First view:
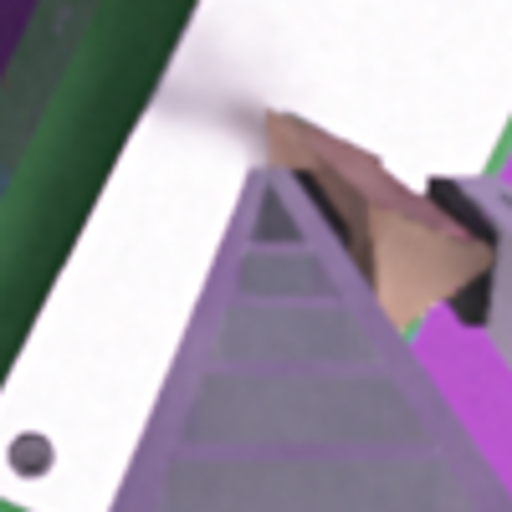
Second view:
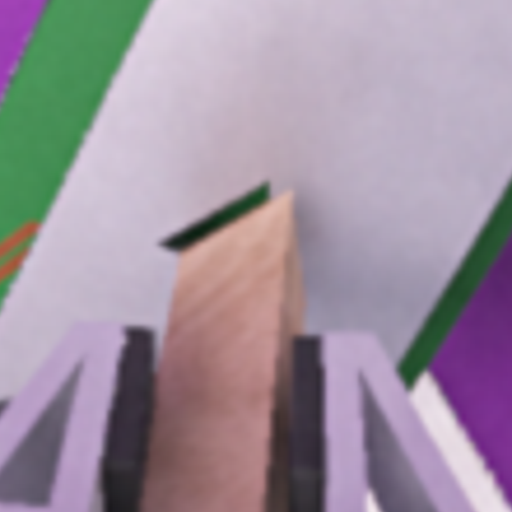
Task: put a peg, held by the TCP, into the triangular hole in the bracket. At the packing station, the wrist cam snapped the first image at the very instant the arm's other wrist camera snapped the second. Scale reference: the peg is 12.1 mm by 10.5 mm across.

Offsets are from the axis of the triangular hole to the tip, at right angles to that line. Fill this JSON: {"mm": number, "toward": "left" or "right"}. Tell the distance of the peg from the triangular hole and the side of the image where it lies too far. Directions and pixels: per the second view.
{"mm": 2, "toward": "right"}
